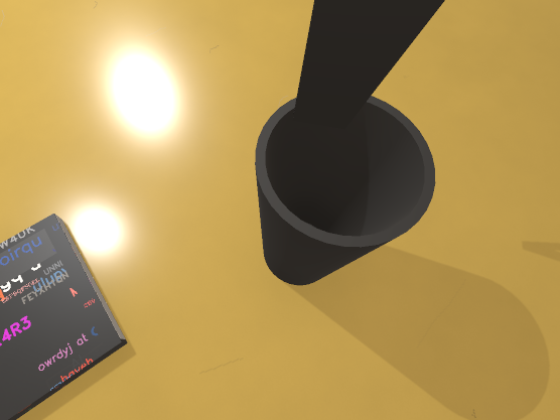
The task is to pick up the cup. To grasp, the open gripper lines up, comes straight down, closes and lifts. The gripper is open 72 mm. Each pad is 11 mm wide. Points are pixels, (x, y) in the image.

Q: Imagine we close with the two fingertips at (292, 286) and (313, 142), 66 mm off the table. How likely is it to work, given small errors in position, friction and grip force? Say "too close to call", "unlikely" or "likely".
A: likely
